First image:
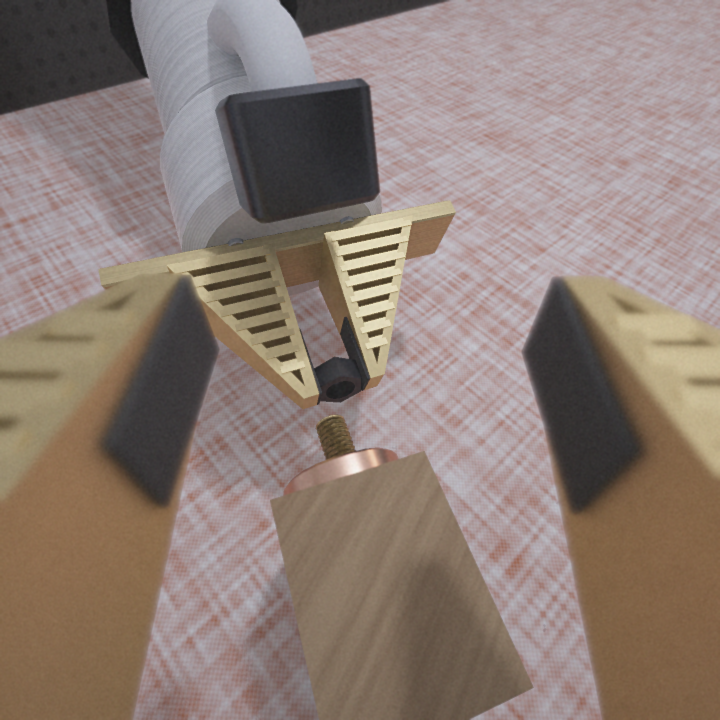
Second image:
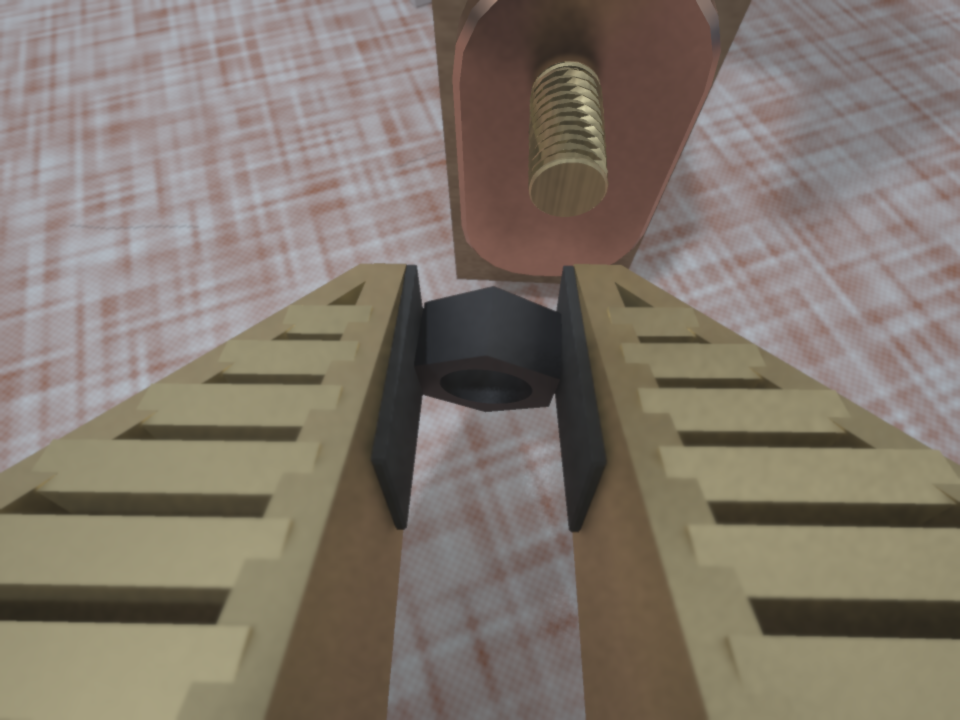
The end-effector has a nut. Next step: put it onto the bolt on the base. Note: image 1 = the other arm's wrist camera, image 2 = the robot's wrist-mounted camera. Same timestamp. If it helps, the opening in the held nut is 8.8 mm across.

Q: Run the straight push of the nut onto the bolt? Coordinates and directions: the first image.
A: No. Swing the nut's tail end 2.2 degrees left, pivoting on its leading end. Move the nut 0.0057 m left and 0.0070 m closer to the camera. Then slide it straight on.
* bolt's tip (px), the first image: (329, 422)
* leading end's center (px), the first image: (340, 390)
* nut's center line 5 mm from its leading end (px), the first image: (336, 376)
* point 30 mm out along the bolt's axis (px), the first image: (300, 336)
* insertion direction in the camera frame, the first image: [0.33, 0.77, -0.54]
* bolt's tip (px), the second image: (567, 191)
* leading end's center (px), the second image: (492, 324)
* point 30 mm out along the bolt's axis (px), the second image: (575, 505)
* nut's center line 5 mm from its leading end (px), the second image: (487, 370)
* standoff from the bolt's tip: 0.0120 m
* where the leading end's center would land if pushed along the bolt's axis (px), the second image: (497, 229)
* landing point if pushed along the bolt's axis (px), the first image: (353, 425)
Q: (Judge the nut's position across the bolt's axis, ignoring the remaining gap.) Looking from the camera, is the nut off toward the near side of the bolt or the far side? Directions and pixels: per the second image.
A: Far side
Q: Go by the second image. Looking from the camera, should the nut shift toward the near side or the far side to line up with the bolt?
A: Near side
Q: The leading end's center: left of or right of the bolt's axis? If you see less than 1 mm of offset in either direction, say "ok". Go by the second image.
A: left
